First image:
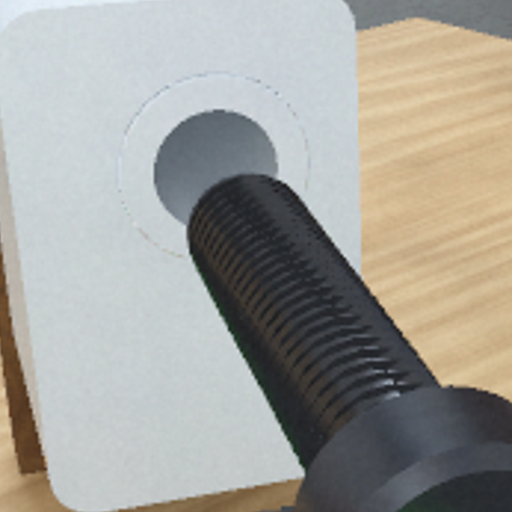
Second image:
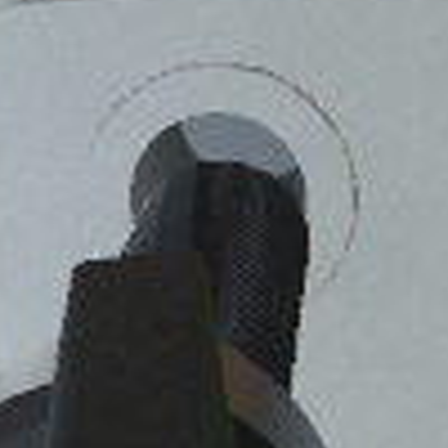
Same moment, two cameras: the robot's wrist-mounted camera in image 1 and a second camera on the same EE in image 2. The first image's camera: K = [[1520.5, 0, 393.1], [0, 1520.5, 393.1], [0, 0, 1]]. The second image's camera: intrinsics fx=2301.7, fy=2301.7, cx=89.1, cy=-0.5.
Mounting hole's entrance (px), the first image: (216, 171)
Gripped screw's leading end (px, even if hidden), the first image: (245, 229)
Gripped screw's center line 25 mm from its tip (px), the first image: (295, 306)
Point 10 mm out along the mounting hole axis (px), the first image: (232, 195)
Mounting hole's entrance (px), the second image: (217, 200)
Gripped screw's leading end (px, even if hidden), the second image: (222, 243)
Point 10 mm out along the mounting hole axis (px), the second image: (209, 223)
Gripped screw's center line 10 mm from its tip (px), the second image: (213, 271)
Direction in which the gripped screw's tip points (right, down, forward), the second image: [0.13, -0.13, 0.98]
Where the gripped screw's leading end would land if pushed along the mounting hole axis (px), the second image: (236, 200)
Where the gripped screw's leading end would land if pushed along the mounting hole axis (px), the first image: (216, 184)
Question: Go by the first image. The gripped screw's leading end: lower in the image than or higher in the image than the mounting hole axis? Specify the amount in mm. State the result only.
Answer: 1.8 mm lower
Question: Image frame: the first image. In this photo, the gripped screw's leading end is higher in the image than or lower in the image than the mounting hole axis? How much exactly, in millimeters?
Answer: 1.8 mm lower
